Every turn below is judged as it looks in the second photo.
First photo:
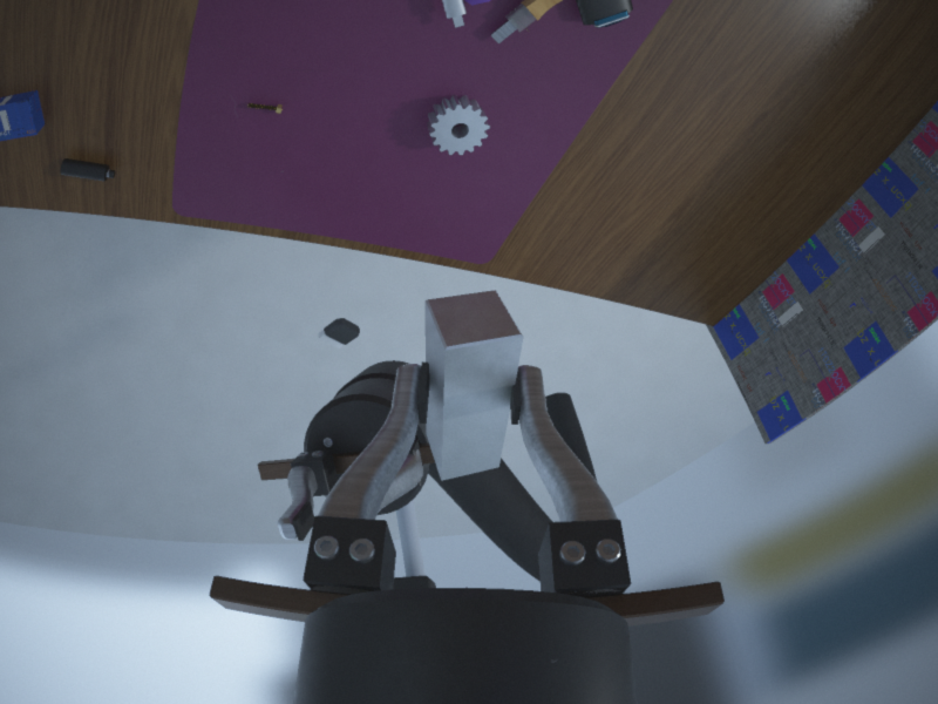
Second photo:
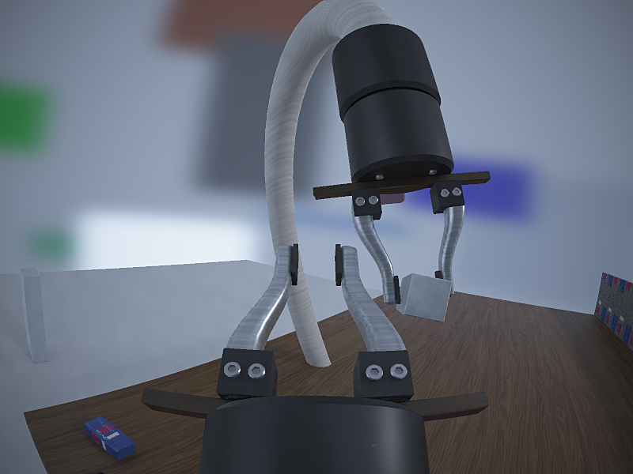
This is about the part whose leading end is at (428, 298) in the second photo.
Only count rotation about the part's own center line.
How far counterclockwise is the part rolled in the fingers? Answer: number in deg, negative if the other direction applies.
-18
